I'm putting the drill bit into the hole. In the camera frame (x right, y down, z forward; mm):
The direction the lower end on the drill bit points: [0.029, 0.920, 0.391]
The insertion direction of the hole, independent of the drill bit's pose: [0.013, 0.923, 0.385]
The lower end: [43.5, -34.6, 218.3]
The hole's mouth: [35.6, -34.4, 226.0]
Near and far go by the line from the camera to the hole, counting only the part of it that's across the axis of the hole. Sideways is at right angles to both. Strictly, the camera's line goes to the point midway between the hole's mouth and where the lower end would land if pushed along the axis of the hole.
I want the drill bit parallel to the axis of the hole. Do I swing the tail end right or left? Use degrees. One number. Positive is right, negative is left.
1
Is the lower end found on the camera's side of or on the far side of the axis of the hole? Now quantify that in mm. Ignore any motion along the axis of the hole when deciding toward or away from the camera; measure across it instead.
6 mm to the camera's side
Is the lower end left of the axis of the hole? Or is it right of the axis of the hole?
right
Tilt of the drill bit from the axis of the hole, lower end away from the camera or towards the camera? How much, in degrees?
1° away
